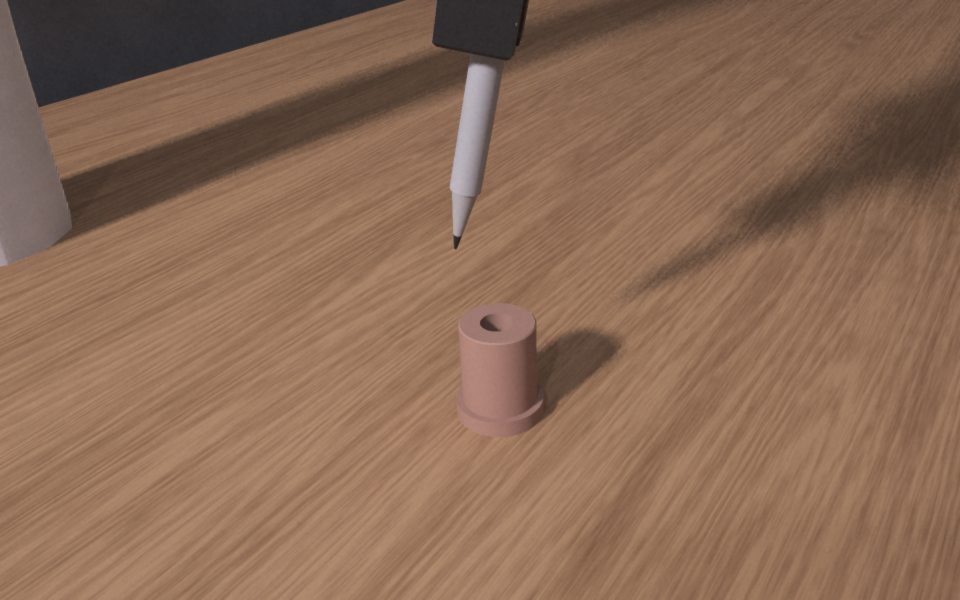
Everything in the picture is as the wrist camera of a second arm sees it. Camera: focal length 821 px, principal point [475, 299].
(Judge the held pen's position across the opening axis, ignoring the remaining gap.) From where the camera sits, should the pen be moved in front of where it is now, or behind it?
in front
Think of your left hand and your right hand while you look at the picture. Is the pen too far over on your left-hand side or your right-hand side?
It's too far over on the left-hand side.
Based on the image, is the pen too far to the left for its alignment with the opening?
Yes
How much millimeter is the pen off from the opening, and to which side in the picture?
10.6 mm to the left
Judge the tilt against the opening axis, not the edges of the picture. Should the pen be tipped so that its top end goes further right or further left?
left
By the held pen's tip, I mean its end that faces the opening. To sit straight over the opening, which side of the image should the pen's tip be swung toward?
Right
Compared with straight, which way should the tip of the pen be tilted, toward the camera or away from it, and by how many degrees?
Toward the camera, 2°
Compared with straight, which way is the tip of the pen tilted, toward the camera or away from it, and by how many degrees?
Away from the camera, 2°
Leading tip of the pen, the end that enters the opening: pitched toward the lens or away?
Away
